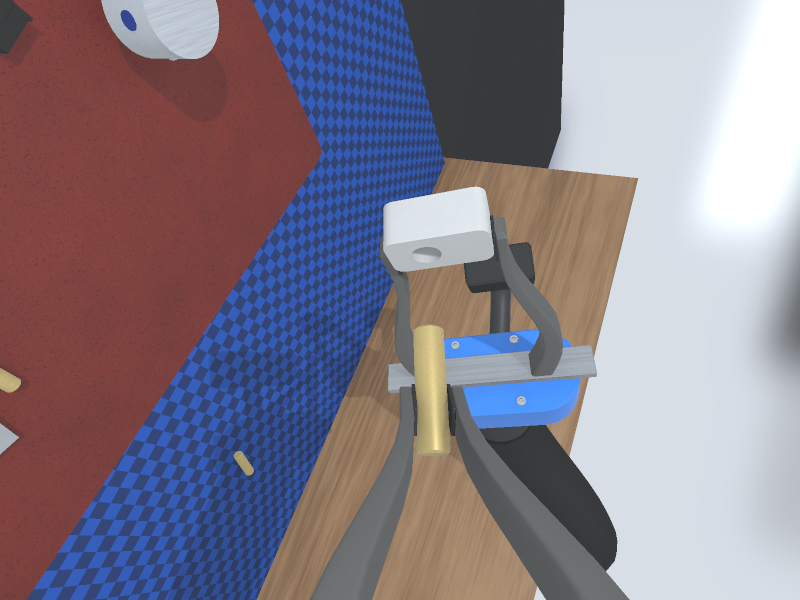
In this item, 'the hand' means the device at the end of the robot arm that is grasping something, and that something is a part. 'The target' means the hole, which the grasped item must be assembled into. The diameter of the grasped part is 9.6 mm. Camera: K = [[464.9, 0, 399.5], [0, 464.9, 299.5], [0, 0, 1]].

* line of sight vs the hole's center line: 59 degrees
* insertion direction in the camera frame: [-0.01, -0.90, 0.43]
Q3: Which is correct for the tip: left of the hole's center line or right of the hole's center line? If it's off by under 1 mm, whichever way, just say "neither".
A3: neither
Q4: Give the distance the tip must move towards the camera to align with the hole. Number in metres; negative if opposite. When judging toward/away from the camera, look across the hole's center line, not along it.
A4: +0.0071
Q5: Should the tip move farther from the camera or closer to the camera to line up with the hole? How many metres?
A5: closer, 0.0071 m
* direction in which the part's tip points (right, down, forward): [-0.02, -0.91, 0.41]
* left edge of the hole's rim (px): (411, 255)
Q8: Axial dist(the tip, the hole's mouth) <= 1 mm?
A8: no
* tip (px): (428, 329)
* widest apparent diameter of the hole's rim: 30 px
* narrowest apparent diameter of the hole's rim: 15 px
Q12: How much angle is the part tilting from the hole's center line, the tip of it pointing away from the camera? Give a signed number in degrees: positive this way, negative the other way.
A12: -1
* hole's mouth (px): (426, 255)
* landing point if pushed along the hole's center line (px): (425, 265)
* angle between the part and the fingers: 48 degrees
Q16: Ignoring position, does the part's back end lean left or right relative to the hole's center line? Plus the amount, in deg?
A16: 0 degrees
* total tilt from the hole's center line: 1 degree
